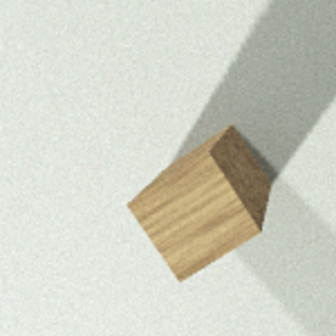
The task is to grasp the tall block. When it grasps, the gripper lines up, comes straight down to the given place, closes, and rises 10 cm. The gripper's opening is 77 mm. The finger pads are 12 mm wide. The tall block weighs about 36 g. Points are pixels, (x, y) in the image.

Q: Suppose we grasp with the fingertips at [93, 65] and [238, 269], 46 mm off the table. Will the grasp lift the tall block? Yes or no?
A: Yes
